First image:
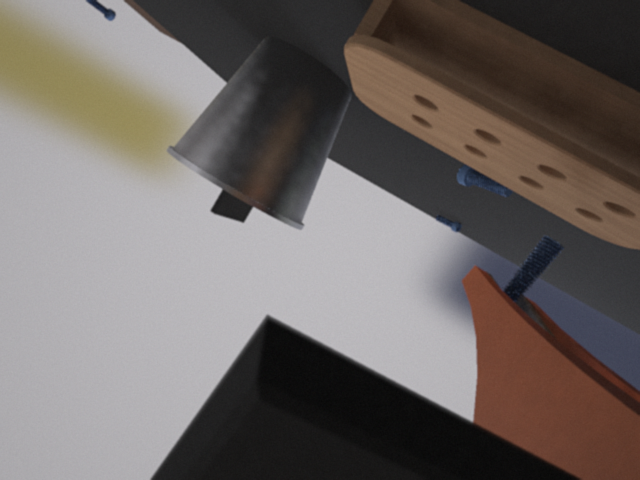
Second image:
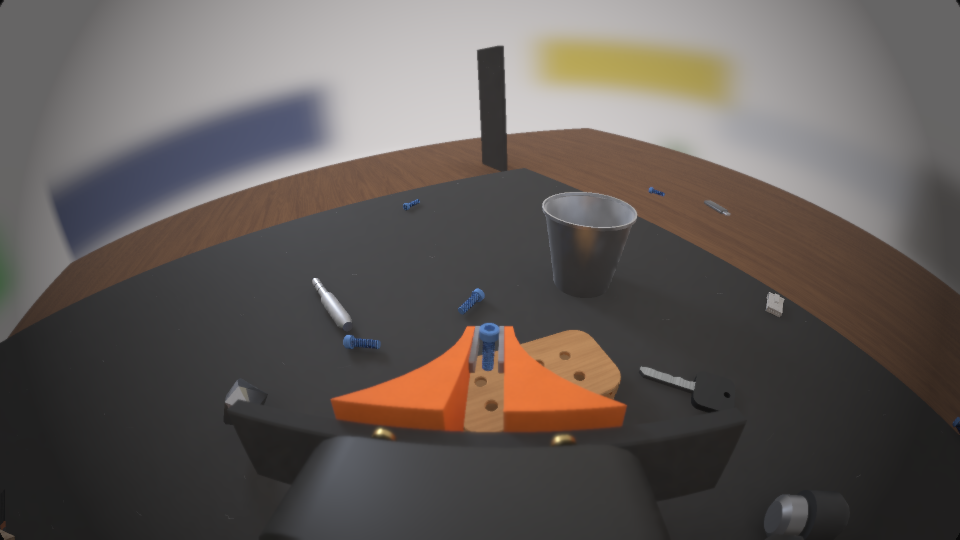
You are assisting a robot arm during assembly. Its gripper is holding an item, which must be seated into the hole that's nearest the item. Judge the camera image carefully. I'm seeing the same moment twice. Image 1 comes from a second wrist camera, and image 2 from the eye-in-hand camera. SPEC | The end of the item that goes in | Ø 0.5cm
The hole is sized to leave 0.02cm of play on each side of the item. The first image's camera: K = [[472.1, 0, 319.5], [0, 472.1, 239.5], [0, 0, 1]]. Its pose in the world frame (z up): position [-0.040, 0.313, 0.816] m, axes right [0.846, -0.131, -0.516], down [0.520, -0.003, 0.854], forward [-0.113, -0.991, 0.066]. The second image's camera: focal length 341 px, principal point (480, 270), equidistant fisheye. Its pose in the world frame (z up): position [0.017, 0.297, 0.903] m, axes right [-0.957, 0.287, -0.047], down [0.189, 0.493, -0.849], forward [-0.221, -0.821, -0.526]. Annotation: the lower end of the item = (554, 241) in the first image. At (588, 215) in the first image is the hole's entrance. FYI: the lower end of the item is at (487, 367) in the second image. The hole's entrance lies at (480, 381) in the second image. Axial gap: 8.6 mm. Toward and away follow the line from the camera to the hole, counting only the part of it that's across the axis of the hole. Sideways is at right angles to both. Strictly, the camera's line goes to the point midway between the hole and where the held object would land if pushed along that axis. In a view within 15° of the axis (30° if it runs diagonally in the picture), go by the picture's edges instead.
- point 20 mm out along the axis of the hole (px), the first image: (538, 294)
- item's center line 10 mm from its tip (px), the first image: (524, 278)
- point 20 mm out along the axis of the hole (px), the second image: (478, 349)
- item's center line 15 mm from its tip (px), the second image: (489, 339)
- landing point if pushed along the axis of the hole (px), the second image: (488, 380)
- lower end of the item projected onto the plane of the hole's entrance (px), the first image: (576, 207)
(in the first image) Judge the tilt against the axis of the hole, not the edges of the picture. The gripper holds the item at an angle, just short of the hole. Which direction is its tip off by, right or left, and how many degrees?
Right, 6 degrees
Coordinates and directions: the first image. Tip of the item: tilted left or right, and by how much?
Right by 6°
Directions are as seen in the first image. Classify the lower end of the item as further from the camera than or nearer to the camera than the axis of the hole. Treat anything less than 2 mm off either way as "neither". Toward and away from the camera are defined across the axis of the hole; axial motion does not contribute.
neither
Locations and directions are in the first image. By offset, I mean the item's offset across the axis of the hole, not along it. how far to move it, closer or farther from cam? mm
farther, 1.5 mm
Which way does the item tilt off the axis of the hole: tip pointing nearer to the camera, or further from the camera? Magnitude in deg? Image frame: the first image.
nearer, 2°
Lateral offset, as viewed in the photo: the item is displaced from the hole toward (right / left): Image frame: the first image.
Left
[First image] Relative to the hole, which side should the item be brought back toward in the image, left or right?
Right
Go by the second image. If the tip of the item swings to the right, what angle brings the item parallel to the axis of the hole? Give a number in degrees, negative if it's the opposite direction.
4
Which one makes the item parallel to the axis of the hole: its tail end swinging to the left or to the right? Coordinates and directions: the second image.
left
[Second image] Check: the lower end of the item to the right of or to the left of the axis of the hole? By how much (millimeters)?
right, 3.3 mm
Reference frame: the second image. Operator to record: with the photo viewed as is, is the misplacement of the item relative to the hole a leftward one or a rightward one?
Rightward
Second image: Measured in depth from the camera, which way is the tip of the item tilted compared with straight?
Toward the camera
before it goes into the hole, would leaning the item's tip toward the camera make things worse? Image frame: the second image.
yes
